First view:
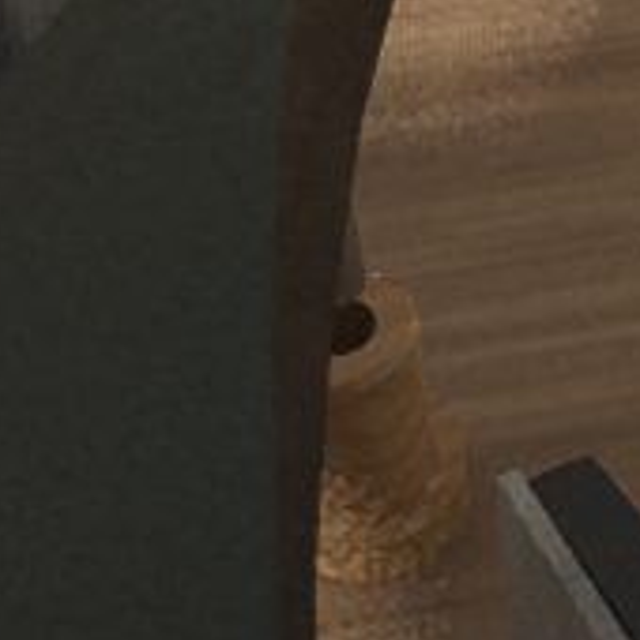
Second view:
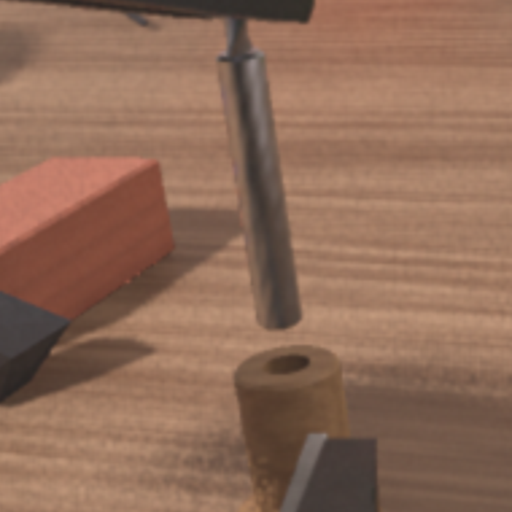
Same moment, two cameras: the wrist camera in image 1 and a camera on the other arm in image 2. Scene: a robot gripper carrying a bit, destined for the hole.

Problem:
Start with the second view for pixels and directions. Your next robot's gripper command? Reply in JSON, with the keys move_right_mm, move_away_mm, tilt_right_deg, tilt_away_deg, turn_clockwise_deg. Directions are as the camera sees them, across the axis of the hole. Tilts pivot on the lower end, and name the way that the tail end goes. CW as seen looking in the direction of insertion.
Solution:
{"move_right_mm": -0.1, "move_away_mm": -0.1, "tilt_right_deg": 0, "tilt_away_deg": 0, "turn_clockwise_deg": 0}
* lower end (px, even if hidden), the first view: (334, 286)
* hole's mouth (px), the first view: (342, 327)
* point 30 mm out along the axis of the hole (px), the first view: (282, 20)
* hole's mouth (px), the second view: (286, 364)
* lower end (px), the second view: (280, 323)
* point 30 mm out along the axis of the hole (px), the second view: (238, 57)
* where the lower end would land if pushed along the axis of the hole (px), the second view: (287, 364)
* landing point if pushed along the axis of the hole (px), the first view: (342, 325)
